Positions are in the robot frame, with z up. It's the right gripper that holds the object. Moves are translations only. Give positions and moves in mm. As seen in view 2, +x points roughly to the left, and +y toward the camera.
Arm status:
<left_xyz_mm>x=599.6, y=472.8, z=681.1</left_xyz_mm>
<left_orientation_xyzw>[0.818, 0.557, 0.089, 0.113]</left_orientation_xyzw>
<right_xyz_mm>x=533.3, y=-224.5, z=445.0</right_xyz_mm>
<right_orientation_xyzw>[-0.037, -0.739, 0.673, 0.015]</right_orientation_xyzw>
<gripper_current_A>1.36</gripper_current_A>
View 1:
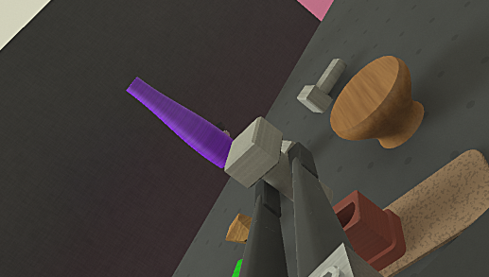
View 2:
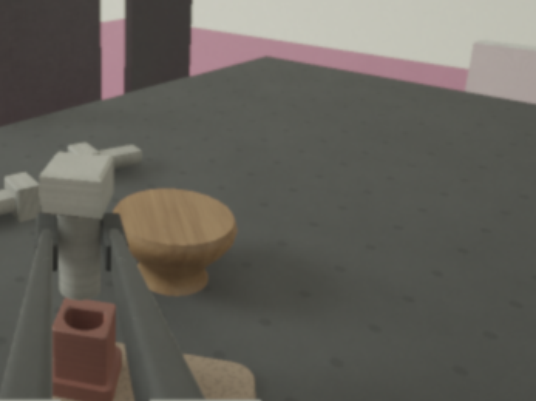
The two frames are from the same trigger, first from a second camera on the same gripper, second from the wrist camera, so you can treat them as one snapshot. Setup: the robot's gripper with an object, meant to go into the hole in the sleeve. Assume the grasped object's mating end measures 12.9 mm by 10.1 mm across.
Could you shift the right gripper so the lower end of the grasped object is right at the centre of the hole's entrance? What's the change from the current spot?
x=-1.3, y=0.3, z=-10.1

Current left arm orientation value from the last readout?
[0.818, 0.557, 0.089, 0.113]
